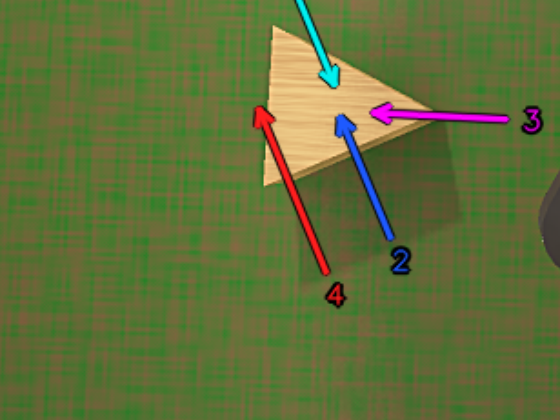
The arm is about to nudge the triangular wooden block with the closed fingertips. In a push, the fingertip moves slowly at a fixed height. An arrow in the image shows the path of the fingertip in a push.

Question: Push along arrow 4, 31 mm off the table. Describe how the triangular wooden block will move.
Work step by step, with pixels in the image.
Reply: The push goes from [326, 272] to [259, 109].
In the image, it goes mostly up.
The center of mass is at [336, 110]. Projected to the push's height, it's at [331, 109].
The push's line passes left of the center of mass.
Pushing up, left of the center of mass, turns it clockwise.
Answer: It slides, and turns clockwise by about 50° (seen from above).
